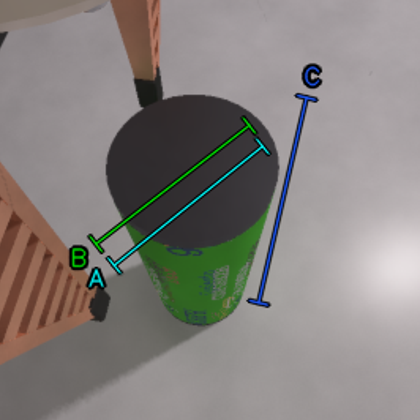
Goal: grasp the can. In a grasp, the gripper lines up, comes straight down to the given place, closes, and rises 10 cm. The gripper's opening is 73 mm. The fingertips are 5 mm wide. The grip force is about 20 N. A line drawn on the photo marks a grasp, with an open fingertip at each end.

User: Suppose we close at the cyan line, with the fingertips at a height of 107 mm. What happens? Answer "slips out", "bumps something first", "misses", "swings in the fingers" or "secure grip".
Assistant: secure grip
